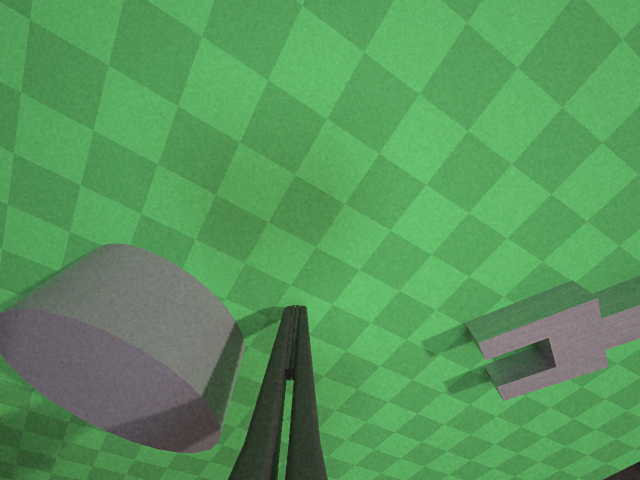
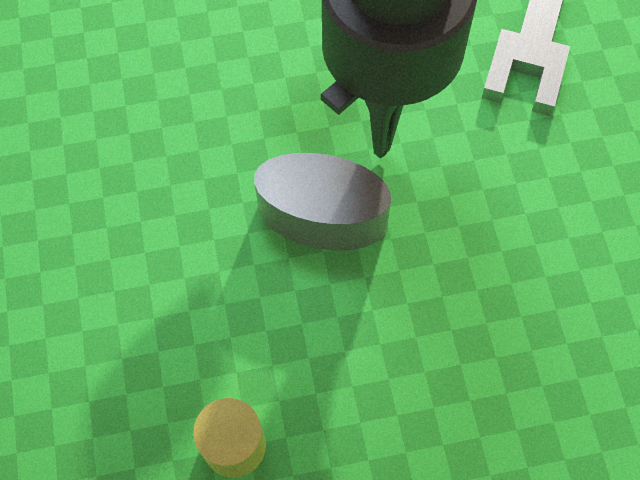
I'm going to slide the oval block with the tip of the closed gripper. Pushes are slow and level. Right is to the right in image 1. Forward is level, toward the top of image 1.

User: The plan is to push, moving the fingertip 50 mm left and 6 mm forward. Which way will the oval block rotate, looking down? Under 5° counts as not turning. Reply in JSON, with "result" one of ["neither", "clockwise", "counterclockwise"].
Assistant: {"result": "counterclockwise"}

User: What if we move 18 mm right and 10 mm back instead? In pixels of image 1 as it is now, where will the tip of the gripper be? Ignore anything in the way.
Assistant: (336, 326)

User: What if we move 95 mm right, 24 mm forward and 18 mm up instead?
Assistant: (571, 286)
